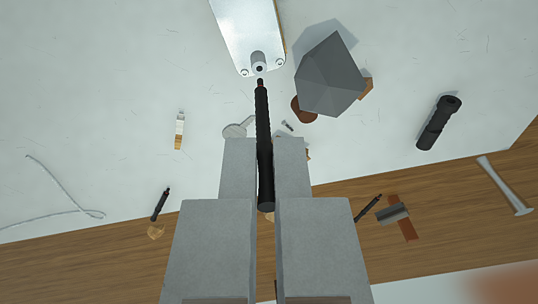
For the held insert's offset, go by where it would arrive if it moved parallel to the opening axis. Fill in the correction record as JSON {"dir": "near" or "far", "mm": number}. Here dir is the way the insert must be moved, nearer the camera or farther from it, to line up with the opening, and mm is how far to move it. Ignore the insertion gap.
{"dir": "far", "mm": 2.4}
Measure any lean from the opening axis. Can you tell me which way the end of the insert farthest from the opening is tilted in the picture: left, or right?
Left
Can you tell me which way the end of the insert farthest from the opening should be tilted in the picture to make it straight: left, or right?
Right
